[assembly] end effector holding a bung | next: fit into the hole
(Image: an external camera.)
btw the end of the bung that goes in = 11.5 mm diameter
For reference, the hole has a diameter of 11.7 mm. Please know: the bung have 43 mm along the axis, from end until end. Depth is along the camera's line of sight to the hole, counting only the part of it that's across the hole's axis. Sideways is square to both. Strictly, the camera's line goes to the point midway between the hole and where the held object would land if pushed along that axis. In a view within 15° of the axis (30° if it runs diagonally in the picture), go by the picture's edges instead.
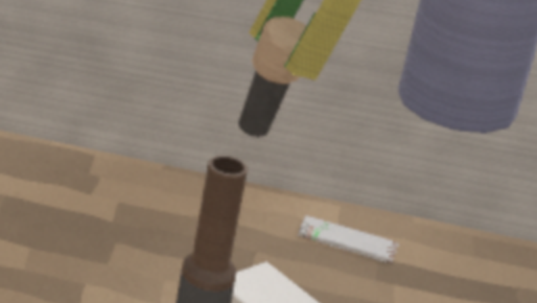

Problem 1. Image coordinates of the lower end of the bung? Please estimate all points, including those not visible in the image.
(253, 126)

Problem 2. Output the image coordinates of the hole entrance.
(227, 165)

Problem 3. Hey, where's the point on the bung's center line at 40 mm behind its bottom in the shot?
(287, 40)

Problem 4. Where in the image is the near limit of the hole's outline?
(226, 173)

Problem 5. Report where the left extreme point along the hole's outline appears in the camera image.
(211, 162)

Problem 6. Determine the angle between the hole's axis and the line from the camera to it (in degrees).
58 degrees

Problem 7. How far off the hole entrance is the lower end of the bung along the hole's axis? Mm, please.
35.4 mm

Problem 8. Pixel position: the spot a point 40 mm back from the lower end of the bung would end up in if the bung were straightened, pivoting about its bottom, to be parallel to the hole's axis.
(273, 21)

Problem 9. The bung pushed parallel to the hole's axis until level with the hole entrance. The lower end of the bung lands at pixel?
(237, 212)

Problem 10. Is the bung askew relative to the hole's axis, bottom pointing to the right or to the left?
left

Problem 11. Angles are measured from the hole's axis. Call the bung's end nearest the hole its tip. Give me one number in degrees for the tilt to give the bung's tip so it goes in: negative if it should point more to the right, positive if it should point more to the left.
-8°

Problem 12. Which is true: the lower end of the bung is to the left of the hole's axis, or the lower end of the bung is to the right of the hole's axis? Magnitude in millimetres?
right, 6.1 mm

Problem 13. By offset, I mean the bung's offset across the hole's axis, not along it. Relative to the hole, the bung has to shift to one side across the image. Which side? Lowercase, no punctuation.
left

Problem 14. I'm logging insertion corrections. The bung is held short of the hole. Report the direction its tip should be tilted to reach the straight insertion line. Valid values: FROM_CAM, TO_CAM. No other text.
TO_CAM

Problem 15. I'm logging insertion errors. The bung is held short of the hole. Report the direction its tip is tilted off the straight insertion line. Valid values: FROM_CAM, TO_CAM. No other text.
FROM_CAM

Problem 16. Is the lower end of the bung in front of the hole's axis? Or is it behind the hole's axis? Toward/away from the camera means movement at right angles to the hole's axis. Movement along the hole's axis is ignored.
in front

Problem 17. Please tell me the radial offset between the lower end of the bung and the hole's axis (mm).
30.0 mm
